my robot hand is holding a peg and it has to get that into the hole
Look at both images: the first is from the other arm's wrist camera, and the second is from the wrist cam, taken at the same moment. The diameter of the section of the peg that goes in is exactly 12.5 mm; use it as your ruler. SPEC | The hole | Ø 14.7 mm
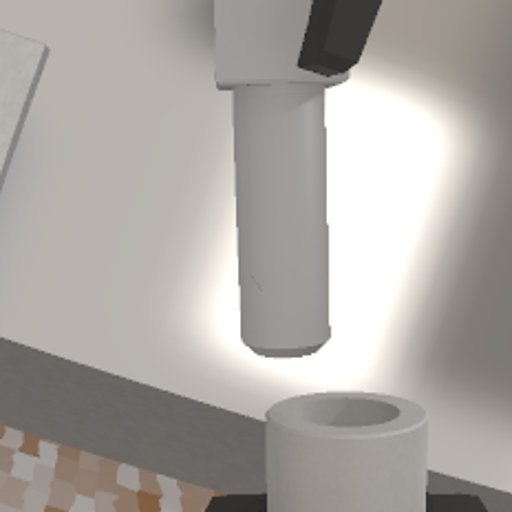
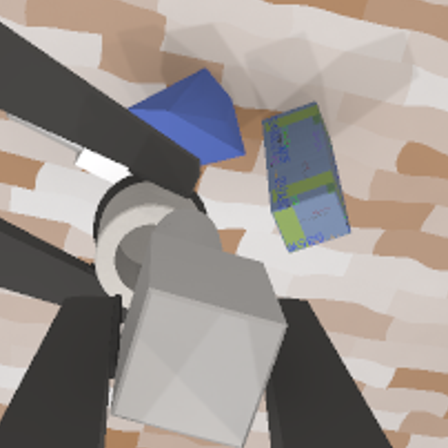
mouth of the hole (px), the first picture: [347, 411]
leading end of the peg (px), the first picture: [286, 350]
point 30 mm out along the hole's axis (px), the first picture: [348, 192]
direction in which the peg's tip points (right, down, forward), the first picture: [0.02, 0.98, 0.20]
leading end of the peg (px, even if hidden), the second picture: [185, 239]
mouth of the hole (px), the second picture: [151, 260]
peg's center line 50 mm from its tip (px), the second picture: [193, 330]
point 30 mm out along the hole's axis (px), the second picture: [153, 314]
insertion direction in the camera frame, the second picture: [-0.01, -0.13, 0.99]
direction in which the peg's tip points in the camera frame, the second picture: [0.01, -0.10, 1.00]
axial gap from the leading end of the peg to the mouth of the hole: 8.0 mm
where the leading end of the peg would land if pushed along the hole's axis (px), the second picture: [183, 228]
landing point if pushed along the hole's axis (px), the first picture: [286, 405]

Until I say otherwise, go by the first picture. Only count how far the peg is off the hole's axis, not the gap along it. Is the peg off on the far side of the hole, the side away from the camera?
Yes

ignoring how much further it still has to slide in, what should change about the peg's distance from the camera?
make it closer

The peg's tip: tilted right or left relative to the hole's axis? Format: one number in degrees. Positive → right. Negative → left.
1

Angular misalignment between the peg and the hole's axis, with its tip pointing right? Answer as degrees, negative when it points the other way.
1

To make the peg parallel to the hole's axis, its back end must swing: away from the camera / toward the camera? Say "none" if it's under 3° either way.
none

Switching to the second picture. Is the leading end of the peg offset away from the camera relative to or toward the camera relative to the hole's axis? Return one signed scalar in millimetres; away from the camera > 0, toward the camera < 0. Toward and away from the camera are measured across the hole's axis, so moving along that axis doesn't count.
-6.0

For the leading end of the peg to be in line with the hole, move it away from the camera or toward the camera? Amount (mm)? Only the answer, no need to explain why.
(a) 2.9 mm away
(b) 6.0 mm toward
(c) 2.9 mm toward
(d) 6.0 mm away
d
